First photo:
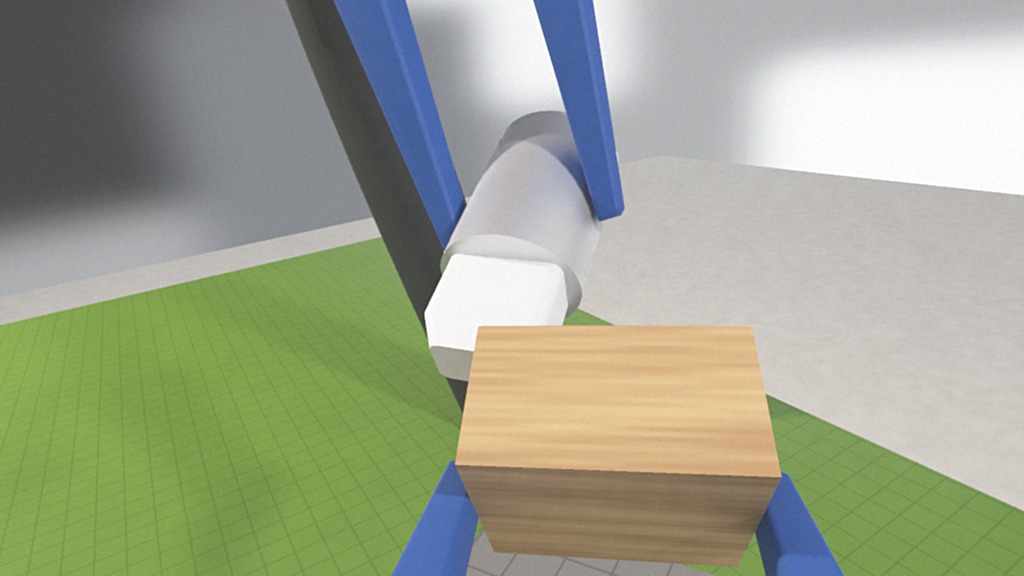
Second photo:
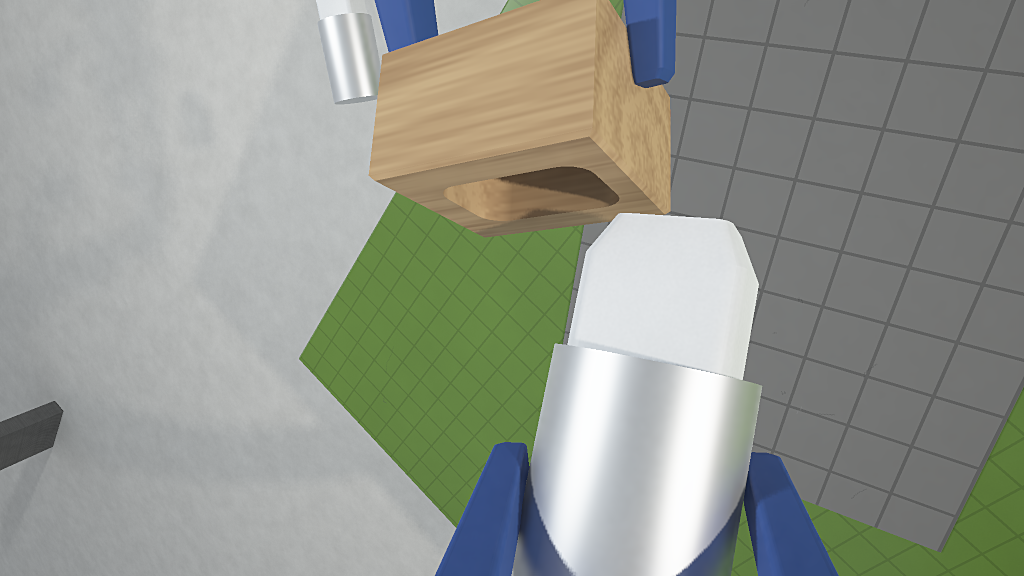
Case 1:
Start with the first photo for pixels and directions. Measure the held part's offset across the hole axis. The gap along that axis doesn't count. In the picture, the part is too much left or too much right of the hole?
Too much left

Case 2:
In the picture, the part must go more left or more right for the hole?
More right

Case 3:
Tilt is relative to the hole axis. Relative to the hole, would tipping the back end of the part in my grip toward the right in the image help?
No

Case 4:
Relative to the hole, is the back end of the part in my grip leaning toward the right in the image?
Yes

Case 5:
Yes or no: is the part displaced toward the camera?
No
